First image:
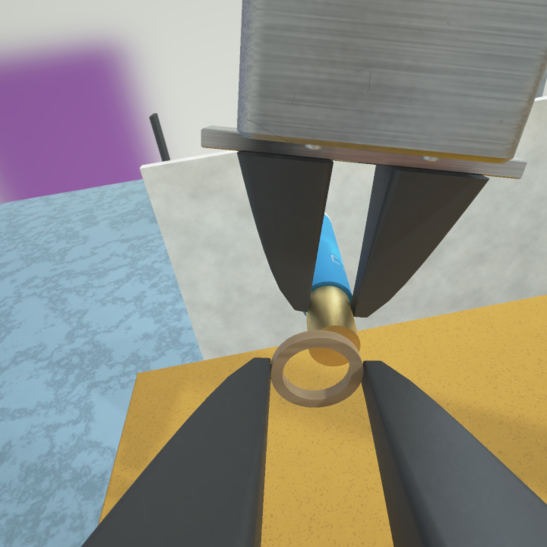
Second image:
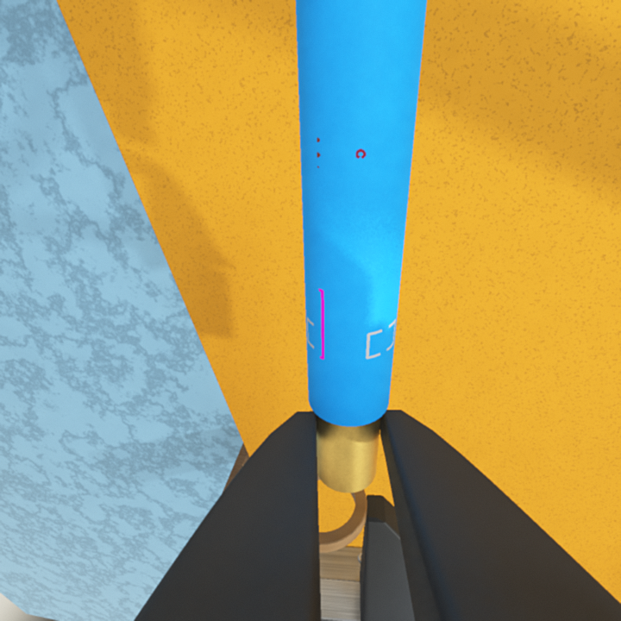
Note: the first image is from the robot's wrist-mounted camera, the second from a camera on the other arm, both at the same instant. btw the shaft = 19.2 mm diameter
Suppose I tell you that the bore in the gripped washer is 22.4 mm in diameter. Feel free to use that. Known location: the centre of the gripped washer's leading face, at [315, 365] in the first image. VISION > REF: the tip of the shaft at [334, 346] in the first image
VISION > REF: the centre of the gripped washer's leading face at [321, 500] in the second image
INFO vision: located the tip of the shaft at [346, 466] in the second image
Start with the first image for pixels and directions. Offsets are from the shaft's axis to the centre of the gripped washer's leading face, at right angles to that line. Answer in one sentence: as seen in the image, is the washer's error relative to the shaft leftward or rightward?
Its error is leftward.
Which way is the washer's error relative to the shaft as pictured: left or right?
Left
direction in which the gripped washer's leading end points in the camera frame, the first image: [0.00, -0.47, 0.88]
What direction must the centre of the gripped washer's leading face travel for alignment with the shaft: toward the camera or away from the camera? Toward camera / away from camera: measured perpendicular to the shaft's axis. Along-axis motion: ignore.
away
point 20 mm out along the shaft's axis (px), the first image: [340, 386]
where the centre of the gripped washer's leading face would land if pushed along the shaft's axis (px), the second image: [321, 472]
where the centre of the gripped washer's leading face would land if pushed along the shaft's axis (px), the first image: [313, 340]
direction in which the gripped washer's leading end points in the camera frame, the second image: [-0.07, -0.87, -0.49]
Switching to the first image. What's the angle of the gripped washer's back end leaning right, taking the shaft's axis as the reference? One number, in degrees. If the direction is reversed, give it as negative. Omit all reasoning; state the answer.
2
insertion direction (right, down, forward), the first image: [0.04, -0.46, 0.88]
